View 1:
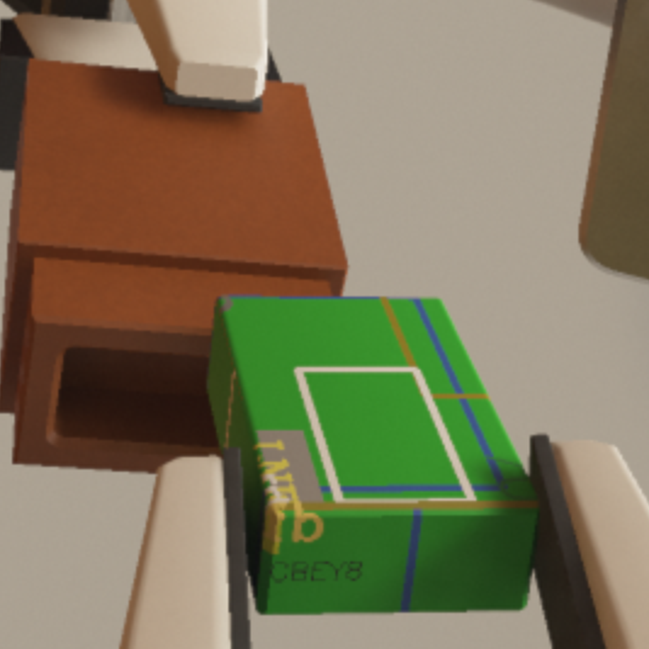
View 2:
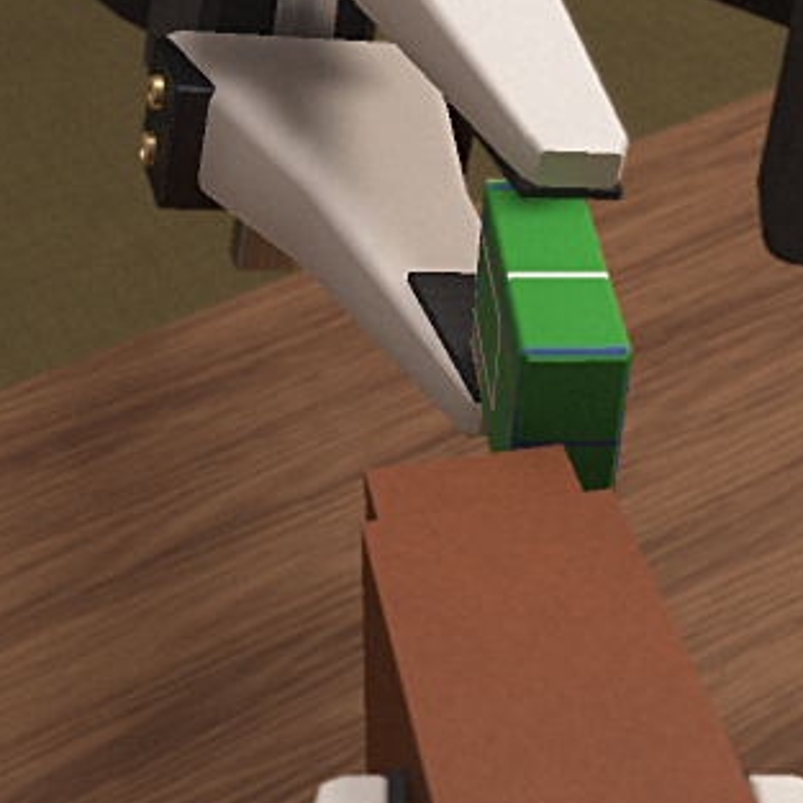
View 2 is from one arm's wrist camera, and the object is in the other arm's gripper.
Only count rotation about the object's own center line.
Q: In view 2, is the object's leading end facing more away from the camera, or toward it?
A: Toward
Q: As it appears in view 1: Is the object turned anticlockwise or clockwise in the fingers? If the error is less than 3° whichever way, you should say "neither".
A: Clockwise
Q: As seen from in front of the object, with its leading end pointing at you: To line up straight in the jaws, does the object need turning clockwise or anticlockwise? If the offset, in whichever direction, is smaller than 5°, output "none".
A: Clockwise
